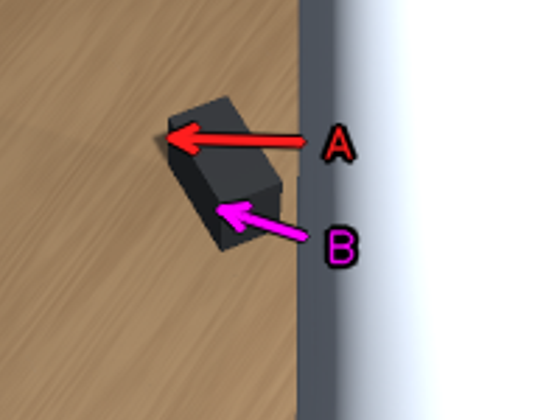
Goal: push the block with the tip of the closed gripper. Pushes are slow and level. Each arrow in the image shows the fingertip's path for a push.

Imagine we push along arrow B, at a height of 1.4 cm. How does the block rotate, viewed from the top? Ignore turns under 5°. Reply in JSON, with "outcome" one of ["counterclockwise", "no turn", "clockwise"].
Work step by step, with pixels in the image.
The push goes from (303, 236) to (222, 209).
In the image, it goes mostly left.
The center of mass is at (224, 173).
The push's line passes below the center of mass.
Pushing left, below the center of mass, turns it clockwise.
Answer: {"outcome": "clockwise"}
